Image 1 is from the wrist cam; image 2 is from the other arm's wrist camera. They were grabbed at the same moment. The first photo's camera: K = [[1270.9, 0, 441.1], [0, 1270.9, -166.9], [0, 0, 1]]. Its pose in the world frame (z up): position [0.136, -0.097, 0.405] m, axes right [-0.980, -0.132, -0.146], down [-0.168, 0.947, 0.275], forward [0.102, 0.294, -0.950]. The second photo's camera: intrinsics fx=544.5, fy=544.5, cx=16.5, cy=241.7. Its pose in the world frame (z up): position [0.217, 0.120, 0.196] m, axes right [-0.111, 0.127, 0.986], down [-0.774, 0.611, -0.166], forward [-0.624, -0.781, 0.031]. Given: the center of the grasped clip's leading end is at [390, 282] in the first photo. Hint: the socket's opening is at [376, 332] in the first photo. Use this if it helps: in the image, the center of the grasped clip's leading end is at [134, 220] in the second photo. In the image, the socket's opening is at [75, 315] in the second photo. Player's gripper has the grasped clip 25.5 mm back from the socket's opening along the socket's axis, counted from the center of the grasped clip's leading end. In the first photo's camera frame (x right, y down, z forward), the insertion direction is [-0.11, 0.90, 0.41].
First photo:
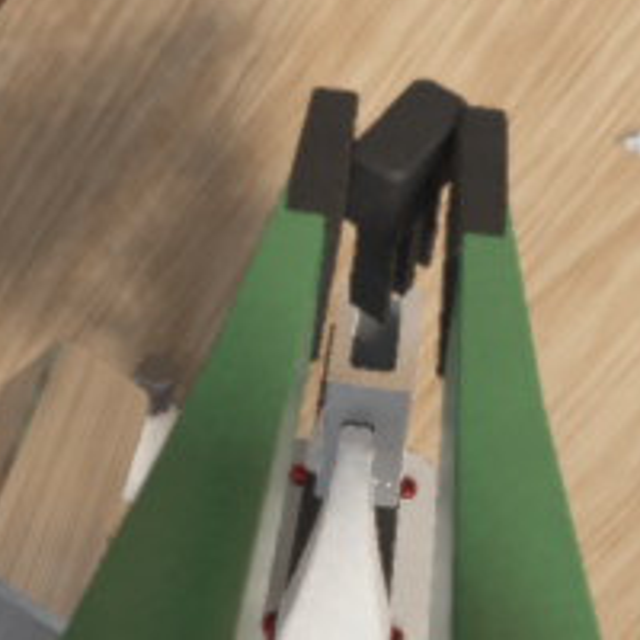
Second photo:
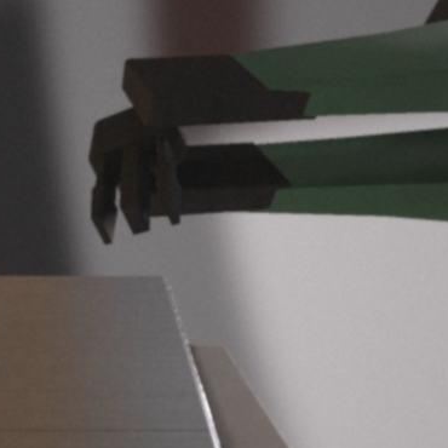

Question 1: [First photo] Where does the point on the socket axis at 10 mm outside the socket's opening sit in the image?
[381, 292]
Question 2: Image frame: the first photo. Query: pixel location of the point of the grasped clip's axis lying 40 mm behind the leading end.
[411, 122]
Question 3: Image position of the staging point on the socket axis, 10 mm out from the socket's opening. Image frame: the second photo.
[70, 270]
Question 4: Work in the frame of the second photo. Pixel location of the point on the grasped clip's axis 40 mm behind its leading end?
[137, 124]
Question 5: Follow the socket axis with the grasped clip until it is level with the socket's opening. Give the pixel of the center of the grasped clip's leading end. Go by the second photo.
[163, 321]
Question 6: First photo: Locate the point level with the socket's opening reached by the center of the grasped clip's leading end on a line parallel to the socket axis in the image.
[377, 390]
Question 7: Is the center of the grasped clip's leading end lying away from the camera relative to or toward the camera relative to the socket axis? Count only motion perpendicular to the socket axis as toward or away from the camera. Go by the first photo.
Toward
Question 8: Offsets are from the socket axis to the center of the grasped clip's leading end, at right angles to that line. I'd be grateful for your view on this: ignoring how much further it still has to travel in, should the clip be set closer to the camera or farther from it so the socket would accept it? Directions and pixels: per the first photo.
farther
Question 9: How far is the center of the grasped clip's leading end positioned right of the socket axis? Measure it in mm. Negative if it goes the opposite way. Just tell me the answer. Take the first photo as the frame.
1.4
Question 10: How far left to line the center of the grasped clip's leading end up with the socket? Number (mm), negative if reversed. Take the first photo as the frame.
1.4
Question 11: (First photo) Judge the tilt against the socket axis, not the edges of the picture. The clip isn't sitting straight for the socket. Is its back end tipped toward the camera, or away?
Toward
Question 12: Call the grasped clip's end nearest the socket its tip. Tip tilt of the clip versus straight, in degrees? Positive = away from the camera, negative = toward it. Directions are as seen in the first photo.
+11°
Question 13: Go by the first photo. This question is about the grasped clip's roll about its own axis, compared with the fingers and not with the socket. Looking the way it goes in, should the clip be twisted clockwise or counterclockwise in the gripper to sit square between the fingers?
It should be twisted counterclockwise in the gripper.
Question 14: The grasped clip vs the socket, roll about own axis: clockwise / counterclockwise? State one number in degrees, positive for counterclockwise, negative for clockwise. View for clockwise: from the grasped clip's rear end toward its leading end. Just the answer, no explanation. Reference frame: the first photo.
-29
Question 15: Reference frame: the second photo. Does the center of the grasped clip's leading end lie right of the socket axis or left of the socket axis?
Right
